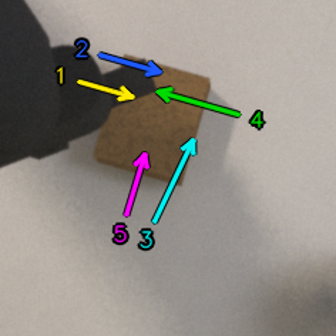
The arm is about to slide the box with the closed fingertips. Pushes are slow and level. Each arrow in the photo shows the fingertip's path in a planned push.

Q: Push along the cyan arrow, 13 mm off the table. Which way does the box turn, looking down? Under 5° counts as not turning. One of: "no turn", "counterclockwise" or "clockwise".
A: counterclockwise
